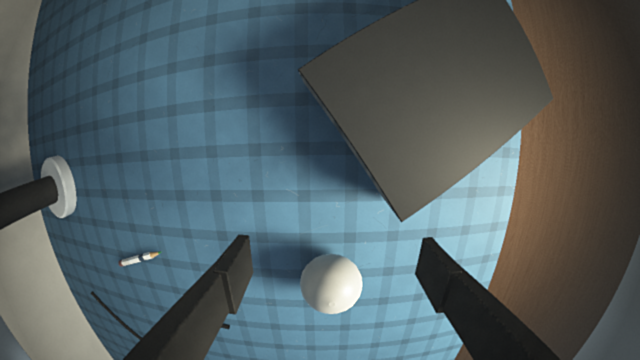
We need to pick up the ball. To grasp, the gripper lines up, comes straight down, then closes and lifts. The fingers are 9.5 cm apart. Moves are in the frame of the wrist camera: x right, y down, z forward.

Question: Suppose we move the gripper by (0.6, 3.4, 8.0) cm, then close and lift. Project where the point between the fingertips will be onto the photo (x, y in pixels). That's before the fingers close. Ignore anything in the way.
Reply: (337, 266)

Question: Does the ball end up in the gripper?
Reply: Yes
